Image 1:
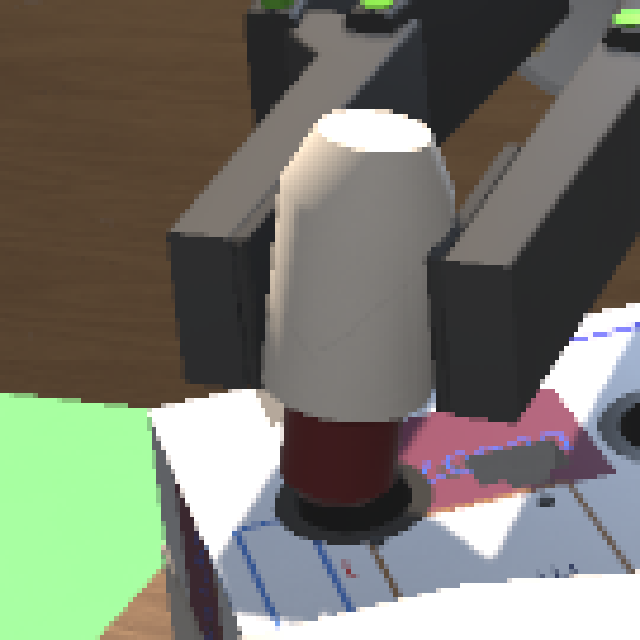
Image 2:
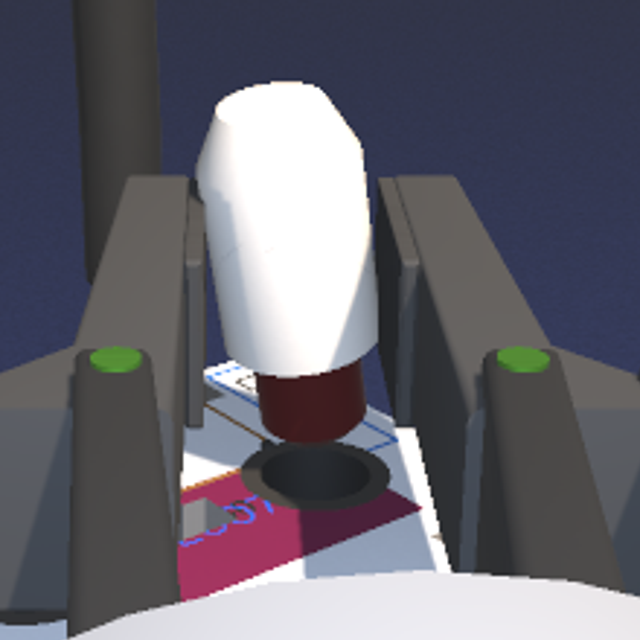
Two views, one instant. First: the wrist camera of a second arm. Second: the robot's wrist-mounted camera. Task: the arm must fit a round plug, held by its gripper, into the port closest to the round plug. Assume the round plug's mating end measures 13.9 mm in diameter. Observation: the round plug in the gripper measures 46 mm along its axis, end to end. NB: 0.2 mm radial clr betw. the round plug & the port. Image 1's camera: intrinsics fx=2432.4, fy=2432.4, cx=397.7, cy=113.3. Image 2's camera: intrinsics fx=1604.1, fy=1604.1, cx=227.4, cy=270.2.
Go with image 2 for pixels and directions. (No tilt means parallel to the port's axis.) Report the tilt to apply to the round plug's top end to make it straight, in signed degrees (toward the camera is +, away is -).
-7°

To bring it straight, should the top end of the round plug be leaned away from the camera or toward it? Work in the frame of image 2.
Lean it 7 degrees away from the camera.

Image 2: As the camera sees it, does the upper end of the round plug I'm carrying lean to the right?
No

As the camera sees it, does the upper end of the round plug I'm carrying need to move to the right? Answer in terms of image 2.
Yes

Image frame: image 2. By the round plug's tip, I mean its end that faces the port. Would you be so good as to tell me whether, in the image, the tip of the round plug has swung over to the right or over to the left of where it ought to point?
It has swung 8° over to the right.

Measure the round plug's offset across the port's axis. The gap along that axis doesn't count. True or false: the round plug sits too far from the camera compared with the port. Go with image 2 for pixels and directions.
True

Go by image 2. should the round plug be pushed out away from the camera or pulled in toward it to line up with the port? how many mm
pulled in toward the camera, 4.7 mm

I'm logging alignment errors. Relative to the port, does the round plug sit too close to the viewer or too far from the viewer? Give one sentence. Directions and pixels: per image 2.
It sits too far from the viewer.
